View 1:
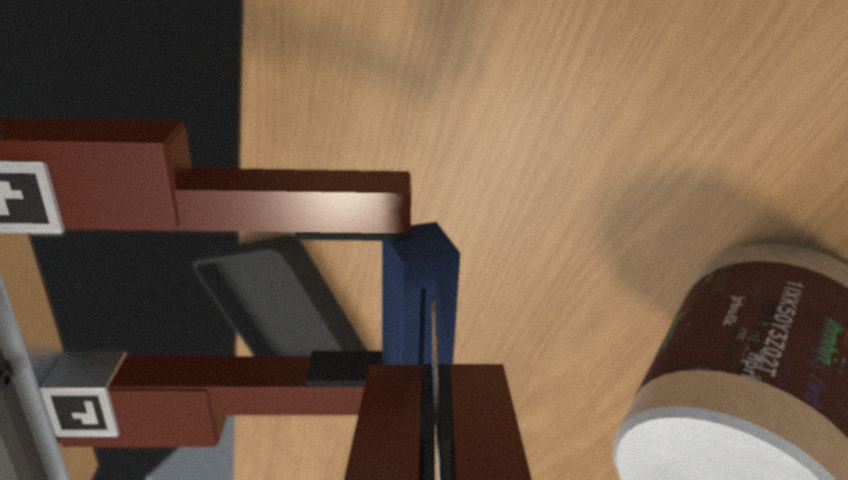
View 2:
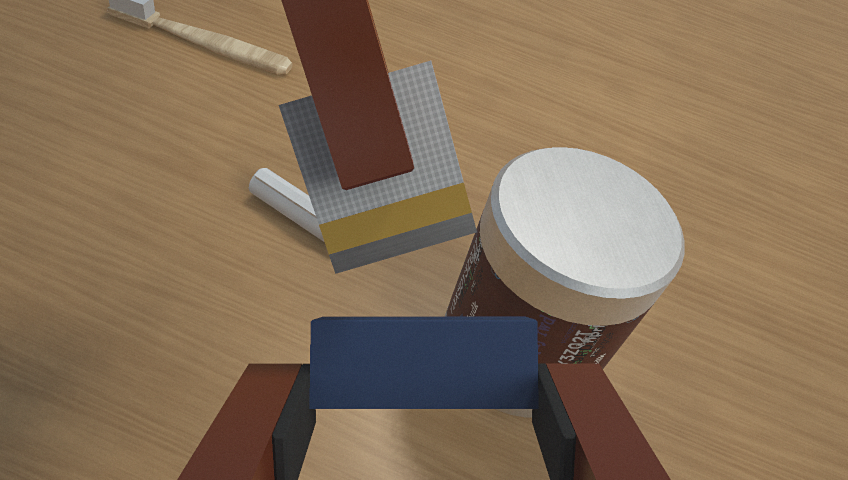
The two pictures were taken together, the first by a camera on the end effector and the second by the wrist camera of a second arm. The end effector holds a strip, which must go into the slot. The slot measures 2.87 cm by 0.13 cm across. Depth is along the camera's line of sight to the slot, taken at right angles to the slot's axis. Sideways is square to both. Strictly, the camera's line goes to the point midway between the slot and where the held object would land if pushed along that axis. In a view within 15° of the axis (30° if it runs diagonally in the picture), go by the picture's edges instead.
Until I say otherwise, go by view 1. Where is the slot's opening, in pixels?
(422, 339)
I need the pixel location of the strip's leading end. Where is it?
(436, 357)
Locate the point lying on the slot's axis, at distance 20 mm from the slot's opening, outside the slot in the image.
(453, 396)
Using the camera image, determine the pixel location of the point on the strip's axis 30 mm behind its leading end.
(436, 429)
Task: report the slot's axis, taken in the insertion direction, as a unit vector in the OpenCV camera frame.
[-0.33, -0.47, 0.82]
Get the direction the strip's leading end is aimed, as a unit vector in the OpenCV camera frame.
[0.01, -0.24, 0.97]
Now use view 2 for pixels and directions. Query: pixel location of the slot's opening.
(431, 318)
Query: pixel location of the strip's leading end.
(406, 252)
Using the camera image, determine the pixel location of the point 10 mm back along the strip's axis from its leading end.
(391, 203)
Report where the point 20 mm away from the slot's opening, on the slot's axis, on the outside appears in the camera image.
(431, 214)
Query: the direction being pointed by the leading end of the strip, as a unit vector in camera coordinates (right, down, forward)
[0.27, 0.92, 0.28]
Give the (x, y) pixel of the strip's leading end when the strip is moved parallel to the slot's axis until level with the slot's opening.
(406, 318)
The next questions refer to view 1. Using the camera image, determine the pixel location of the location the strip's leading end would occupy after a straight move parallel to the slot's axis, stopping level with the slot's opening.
(417, 324)
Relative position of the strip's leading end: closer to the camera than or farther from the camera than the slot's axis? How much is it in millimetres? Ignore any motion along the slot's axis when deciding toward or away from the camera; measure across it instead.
Closer, 4.9 mm
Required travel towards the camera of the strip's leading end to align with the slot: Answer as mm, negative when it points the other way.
-4.9
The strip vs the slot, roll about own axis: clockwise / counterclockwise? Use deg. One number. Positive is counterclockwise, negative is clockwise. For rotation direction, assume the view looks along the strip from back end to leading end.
2
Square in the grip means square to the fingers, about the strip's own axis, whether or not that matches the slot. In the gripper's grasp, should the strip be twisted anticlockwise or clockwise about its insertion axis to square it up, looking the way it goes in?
Clockwise
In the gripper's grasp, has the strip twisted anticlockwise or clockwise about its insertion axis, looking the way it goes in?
Anticlockwise
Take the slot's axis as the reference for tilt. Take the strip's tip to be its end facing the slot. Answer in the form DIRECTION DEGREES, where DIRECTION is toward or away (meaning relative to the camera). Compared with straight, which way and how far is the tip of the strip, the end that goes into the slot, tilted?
away 23
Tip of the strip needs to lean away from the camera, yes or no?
No
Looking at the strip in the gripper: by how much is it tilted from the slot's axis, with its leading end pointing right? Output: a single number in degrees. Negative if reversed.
11
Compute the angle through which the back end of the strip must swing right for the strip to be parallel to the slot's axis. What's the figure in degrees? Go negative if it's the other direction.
11
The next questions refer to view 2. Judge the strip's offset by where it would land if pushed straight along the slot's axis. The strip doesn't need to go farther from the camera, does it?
Yes, it does.
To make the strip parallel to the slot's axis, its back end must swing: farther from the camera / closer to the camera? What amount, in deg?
Farther, 20 degrees
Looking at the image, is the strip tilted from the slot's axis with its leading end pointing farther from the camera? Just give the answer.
Yes
